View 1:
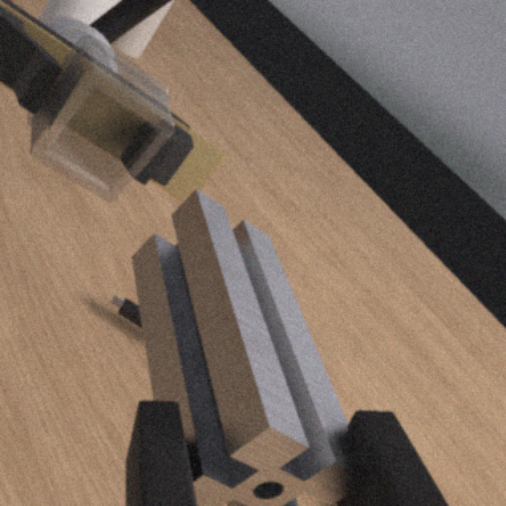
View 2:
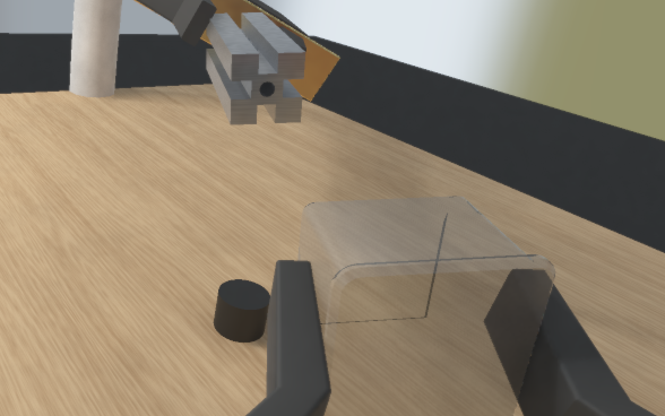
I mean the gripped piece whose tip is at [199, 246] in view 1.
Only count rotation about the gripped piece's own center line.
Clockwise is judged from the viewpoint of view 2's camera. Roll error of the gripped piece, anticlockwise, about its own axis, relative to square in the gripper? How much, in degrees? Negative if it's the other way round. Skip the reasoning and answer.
+30.9
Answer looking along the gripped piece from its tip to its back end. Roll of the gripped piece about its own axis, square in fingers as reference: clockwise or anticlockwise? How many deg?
Anticlockwise, 30.9°
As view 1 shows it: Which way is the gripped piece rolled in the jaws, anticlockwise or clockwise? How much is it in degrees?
Clockwise, 30.9°
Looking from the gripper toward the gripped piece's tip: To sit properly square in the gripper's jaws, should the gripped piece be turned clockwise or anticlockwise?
Anticlockwise
